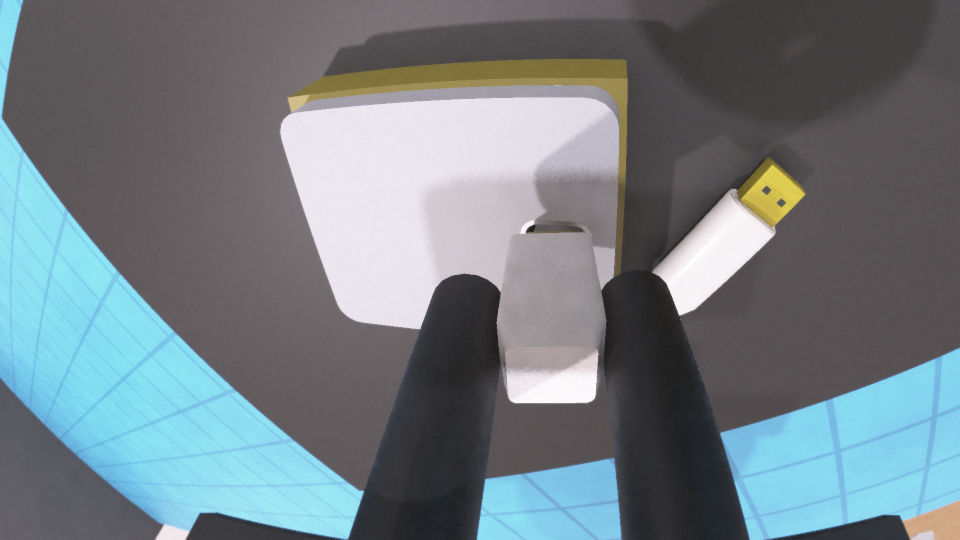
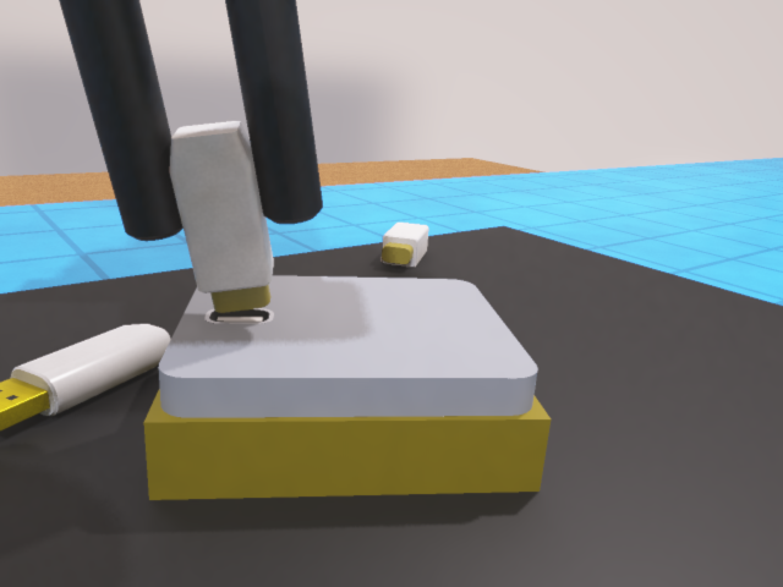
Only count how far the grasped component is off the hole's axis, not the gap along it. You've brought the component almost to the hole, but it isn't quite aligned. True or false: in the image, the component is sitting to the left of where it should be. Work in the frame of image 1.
True

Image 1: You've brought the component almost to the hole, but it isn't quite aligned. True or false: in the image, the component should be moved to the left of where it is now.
False

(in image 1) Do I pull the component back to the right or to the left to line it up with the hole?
right

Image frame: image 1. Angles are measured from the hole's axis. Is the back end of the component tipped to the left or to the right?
right

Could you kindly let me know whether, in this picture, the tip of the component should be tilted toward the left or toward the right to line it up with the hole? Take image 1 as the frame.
The tip should be tilted toward the right.

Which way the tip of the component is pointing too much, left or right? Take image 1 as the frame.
It points too much to the left.

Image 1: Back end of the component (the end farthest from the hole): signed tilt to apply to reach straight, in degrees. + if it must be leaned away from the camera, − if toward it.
9°

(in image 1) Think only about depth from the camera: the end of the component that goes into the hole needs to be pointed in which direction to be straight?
Toward the camera

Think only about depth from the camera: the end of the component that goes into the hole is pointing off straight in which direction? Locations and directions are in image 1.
Away from the camera
